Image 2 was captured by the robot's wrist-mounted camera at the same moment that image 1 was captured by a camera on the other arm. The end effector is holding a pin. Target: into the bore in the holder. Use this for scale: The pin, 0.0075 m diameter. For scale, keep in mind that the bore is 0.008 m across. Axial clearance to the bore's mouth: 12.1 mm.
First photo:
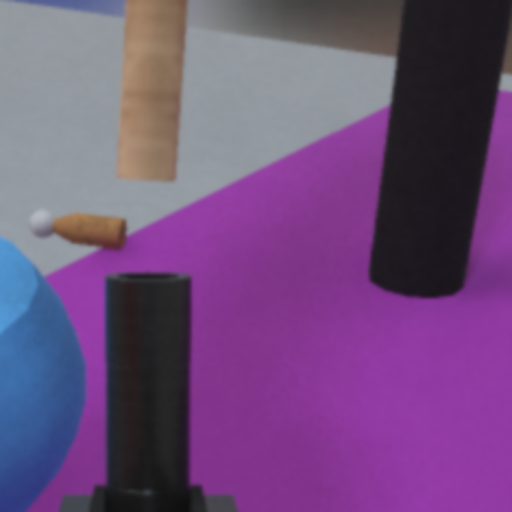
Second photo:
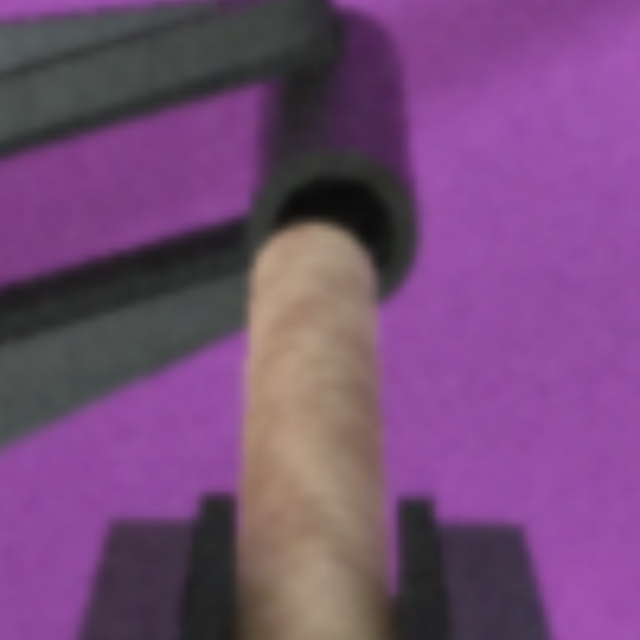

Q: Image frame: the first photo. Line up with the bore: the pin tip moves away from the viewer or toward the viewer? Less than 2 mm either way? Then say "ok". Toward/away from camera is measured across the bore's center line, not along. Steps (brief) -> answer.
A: The first photo: tip at (145, 179), bore at (148, 275)
The second photo: tip at (313, 283), bore at (333, 234)
Let g be the gap along the axis, d the offset away from the first photo's camera, and s the offset to the right in the first photo
s ≈ -0.3 mm
In the first photo it looks 11.9 mm out along the axis: 1.0 g + 0.1 d = 11.9
In the second photo it looks -1.3 mm across the axis (right is positive): 0.96 d + 0.29 s = -1.3
Solving: g = 12.0 mm, d = -1.3 mm
Answer: ok
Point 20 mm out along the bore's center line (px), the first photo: (148, 114)
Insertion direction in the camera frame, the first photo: [0.00, 0.98, 0.22]
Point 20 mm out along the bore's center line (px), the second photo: (334, 315)
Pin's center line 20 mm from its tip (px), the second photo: (313, 396)
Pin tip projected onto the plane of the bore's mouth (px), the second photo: (314, 236)
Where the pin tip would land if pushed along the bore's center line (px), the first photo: (145, 276)
